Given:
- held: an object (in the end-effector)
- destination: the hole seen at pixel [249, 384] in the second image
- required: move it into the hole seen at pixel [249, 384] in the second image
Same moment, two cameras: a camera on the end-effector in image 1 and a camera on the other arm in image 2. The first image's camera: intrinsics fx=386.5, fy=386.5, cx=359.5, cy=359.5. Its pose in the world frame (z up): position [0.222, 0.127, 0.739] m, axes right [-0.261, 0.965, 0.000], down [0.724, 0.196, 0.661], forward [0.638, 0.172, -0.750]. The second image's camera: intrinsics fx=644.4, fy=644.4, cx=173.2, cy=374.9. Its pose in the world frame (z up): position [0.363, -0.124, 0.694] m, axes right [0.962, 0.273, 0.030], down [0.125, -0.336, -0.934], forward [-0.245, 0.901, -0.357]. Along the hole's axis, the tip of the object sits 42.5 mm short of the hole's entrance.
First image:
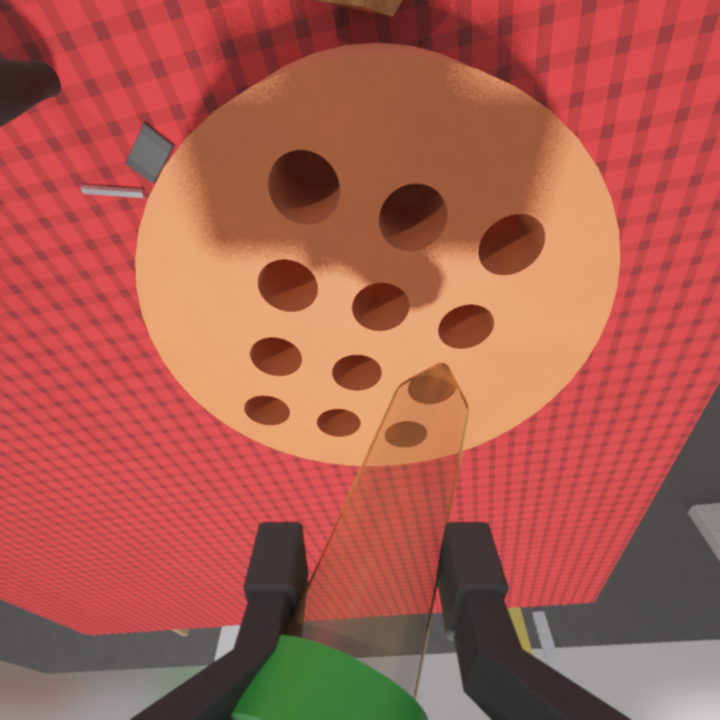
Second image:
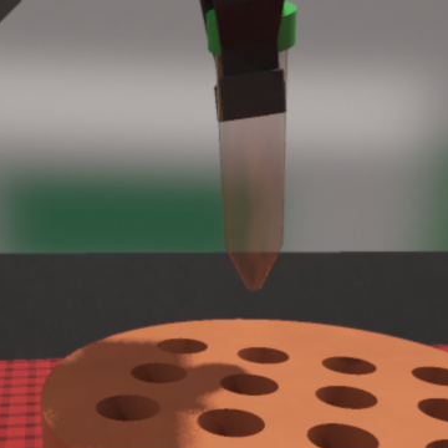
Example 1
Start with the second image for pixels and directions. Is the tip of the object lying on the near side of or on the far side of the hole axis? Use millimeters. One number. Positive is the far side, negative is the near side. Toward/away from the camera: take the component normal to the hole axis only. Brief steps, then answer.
The second image: leading end at (253, 286), hole at (249, 384)
The first image: leading end at (441, 369), hole at (380, 308)
Let g be the gap along the axis, d the offset away from the second image's camera, and s the offset to the right in the second image
s ≈ -1.3 mm
In the second image it looks 48.2 mm out along the axis: 0.93 g + 0.36 d = 48.2
In the first image it looks 23.2 mm across the axis (right is positive): 0.98 d - 0.21 s = 23.2
Solving: g = 42.8 mm, d = 23.4 mm
=> 23.4
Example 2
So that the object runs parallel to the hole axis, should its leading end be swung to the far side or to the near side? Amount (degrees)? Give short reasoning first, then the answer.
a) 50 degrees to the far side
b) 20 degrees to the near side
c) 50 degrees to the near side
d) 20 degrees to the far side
If it were straight, the object would be seen about 77° from end-on
It's seen about 57° from end-on
Its rear end leans 77 - 57 = 20° to the near side, so its leading end points to the far side
=> b
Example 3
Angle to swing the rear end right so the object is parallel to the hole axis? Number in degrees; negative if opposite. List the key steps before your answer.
Leading end at (253, 286)
50 mm back along its center line: (252, 191)
If it were straight, that would be at (261, 180)
The difference has a component of 8.0 px left
At about 2.22 px/mm, that's 8.0 / 2.22 = 3.6 mm
Its rear end leans asin(3.6 / 50) = 4° that way, so its leading end points right
=> 4
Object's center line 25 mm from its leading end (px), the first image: (429, 407)
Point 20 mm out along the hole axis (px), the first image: (382, 333)
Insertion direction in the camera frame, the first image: [0.00, -0.66, 0.75]
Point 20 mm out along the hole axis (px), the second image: (252, 344)
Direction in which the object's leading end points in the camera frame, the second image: [0.09, 0.76, 0.65]
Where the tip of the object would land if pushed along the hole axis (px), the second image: (247, 367)
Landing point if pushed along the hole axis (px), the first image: (428, 310)
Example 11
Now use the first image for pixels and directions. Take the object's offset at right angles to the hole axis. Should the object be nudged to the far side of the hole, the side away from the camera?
No
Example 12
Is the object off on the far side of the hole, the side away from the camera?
Yes
